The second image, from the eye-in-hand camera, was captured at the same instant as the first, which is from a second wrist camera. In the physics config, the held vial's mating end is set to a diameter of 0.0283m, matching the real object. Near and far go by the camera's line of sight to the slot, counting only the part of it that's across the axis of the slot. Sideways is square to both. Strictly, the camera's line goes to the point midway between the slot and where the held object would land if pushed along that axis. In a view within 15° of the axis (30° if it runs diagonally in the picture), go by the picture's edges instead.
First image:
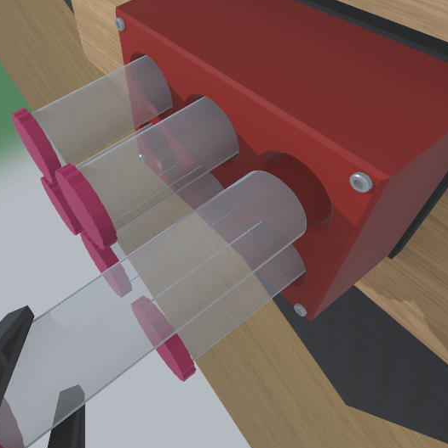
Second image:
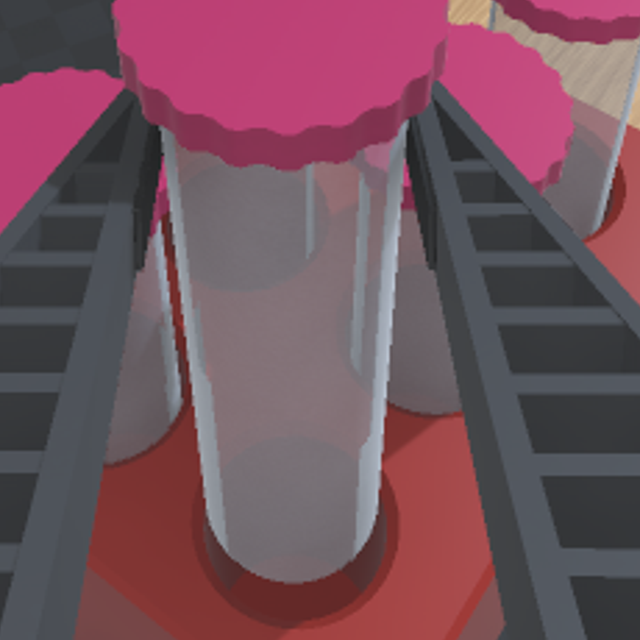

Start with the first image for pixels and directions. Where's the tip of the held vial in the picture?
(275, 202)
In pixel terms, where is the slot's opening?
(290, 192)
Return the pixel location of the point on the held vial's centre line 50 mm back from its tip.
(165, 282)
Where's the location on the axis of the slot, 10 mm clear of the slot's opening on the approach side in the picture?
(270, 206)
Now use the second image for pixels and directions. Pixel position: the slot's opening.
(294, 518)
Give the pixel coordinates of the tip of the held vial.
(291, 495)
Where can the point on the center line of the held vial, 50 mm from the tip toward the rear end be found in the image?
(287, 336)
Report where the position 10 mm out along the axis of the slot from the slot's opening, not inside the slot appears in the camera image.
(294, 491)
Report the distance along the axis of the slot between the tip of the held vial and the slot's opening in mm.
6.7 mm
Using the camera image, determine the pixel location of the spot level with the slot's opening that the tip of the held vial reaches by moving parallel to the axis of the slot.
(291, 513)
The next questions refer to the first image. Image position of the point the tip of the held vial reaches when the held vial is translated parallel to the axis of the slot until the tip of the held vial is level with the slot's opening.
(288, 193)
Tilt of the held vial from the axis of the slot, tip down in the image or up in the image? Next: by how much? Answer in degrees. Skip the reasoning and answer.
0 degrees
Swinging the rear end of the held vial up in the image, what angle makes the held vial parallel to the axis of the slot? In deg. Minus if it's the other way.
0
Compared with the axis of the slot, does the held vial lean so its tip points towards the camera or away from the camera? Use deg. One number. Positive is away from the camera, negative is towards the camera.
0
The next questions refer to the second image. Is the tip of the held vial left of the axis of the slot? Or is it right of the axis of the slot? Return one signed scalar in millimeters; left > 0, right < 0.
0.6
